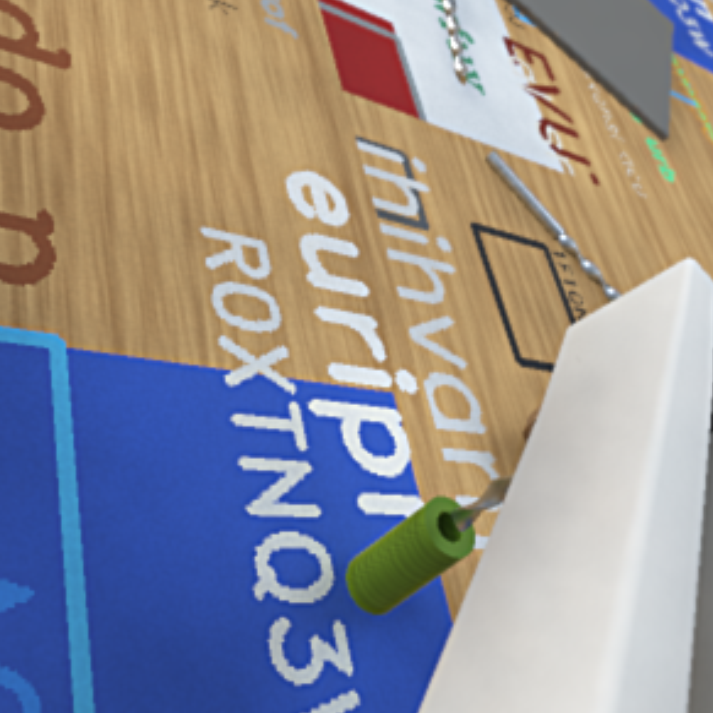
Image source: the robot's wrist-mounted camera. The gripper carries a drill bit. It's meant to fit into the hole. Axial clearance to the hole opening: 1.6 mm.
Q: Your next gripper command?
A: It's lined up and straight, so push it straight in.
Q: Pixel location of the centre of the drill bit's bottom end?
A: (457, 521)
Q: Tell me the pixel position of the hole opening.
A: (450, 526)
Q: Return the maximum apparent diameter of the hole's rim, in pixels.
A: 32 px
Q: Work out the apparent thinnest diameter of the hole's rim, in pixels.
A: 21 px
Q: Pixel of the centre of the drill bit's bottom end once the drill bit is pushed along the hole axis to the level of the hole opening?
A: (450, 526)
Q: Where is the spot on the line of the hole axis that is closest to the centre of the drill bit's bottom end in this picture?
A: (457, 521)
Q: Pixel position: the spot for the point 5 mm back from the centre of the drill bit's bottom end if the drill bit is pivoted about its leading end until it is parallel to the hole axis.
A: (479, 504)
